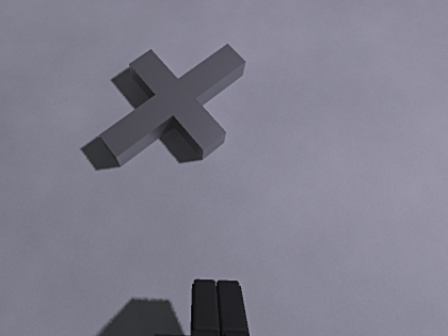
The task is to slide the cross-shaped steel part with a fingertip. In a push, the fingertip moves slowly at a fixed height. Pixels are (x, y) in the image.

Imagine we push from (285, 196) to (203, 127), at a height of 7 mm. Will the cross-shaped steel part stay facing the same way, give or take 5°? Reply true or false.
true
